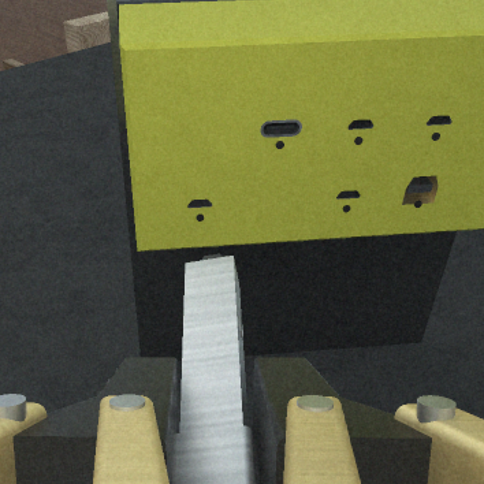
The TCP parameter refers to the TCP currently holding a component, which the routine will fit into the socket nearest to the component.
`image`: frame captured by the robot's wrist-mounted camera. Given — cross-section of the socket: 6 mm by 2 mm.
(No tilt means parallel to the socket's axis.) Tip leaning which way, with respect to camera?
Toward the camera.
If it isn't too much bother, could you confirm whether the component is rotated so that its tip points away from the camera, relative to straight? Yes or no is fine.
No
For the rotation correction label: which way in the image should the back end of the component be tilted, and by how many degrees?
Right, 7°
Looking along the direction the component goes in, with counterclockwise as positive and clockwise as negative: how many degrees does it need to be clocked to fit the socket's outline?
-12°
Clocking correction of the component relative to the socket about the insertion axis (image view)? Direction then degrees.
CW 12 deg
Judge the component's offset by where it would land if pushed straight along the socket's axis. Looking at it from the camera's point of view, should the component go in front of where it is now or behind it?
behind
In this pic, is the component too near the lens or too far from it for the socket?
Too near
